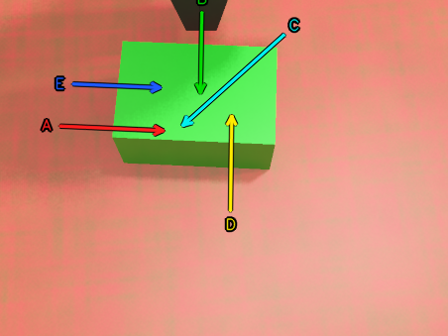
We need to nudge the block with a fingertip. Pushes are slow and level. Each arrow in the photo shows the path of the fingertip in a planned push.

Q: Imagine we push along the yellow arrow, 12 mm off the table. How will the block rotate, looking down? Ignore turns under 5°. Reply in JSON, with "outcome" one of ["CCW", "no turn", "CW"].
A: {"outcome": "CCW"}

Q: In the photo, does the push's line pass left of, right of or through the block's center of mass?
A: Right of it

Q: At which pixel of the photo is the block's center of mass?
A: (198, 107)
